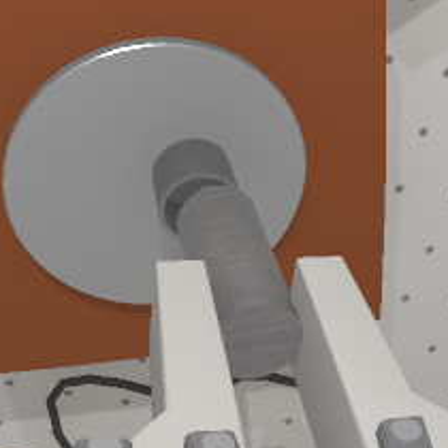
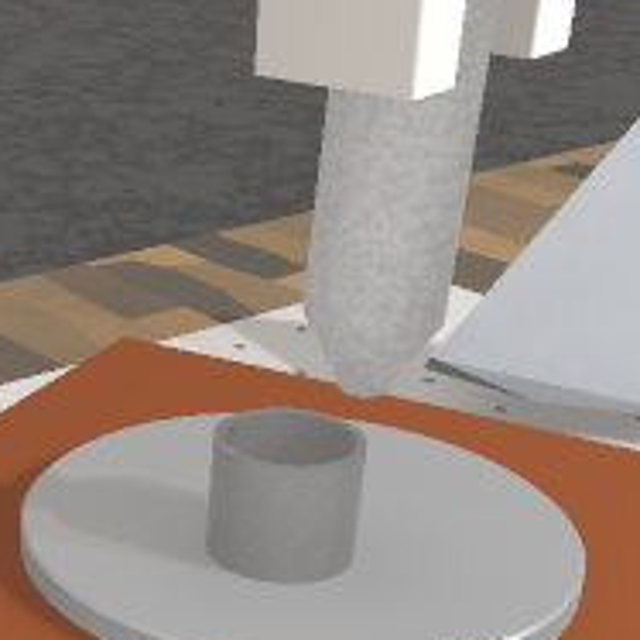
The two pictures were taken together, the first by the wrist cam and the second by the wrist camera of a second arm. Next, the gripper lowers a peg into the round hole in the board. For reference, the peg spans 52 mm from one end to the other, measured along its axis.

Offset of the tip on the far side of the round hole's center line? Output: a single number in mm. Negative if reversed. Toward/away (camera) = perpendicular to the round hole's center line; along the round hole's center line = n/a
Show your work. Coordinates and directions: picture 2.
Picture 2: tip at (361, 388), round hole at (289, 437)
Picture 1: tip at (209, 196), round hole at (200, 209)
Let g be the gap along the axis, d the offset away from picture 2's camera, and s the offset to the right in picture 2
s ≈ 8.2 mm
In picture 2 it looks 6.8 mm out along the axis: 0.91 g + 0.41 d - 0.01 s = 6.8
In picture 1 it looks 2.5 mm across the axis (right is positive): -0.97 d - 0.23 s = 2.5
Solving: g = 9.6 mm, d = -4.5 mm
So: -4.5
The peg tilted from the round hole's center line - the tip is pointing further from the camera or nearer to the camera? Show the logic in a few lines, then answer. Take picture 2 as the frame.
If it were straight, the peg would be seen about 68° from end-on
It's seen about 66° from end-on
Its tail end leans 68 - 66 = 2° nearer to the camera, so its tip points further from the camera
So: Further
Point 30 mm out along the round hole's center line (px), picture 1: (220, 286)
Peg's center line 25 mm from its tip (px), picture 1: (229, 258)
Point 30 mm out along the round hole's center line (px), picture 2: (311, 213)
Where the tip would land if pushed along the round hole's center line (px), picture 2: (353, 457)
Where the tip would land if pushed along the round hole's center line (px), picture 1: (203, 174)
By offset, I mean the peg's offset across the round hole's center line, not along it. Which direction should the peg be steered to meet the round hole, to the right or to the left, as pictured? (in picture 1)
It should be steered to the left.
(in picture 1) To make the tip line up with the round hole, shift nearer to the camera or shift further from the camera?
Further
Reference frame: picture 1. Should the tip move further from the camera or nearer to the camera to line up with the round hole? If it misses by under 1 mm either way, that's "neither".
Further
